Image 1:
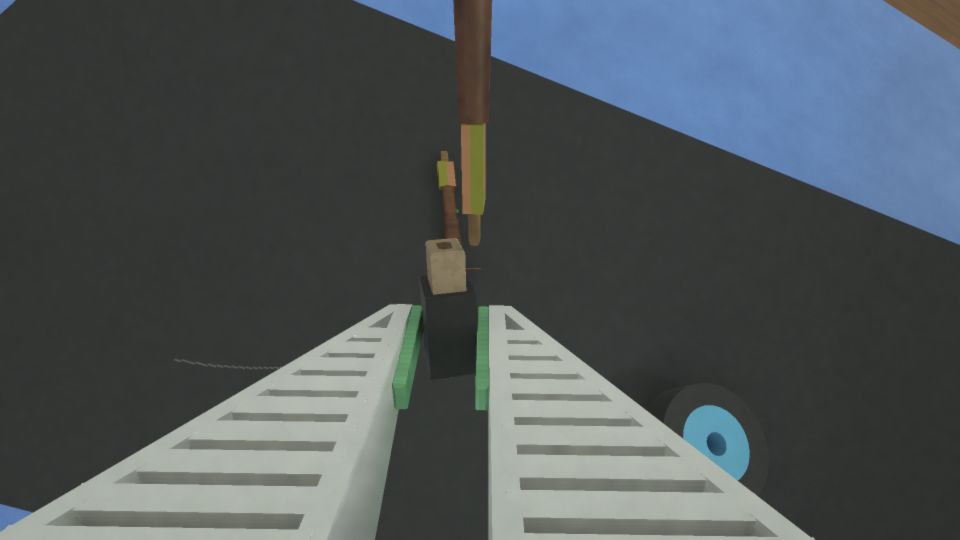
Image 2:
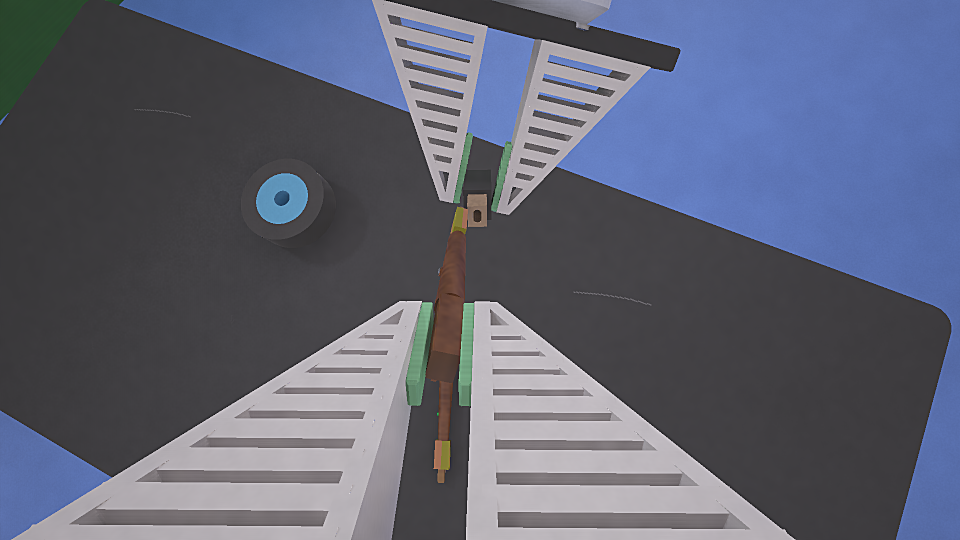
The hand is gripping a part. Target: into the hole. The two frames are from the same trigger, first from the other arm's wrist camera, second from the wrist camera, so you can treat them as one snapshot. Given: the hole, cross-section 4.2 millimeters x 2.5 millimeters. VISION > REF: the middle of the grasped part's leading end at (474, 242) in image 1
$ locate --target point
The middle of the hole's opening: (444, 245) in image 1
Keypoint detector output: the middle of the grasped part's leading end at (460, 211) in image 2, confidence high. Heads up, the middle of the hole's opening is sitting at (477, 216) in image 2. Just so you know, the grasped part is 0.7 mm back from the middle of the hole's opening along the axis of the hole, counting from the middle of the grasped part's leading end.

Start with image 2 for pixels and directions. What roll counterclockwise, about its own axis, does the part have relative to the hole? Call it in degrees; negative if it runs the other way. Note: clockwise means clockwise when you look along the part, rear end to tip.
-16
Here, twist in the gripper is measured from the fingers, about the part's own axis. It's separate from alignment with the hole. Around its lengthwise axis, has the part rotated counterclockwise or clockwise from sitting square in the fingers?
clockwise
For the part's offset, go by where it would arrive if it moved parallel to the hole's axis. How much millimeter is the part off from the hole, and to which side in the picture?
5 mm to the left
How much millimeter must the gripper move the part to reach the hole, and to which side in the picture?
5 mm to the right
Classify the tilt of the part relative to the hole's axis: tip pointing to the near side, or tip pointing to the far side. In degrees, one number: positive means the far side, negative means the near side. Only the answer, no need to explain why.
+5
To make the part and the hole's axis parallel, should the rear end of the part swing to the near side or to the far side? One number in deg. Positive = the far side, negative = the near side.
+5
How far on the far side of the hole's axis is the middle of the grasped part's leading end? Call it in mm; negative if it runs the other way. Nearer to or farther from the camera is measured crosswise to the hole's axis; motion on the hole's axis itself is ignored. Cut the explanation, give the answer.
-2
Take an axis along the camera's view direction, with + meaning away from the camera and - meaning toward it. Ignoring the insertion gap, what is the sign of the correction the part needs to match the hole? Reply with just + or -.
+
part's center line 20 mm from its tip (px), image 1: (473, 122)
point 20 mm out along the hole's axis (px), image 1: (438, 125)
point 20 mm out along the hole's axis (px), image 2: (476, 250)
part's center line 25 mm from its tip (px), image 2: (456, 248)
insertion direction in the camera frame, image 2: [0.00, -0.57, 0.82]
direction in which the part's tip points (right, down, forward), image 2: [0.00, -0.50, 0.87]
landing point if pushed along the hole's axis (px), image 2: (460, 210)
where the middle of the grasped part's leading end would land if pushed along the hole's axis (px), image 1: (474, 246)
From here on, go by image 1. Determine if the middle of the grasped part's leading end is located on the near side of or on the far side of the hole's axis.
near side
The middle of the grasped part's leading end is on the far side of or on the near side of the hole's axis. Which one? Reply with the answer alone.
near side
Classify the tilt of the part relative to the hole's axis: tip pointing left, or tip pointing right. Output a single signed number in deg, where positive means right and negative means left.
-1
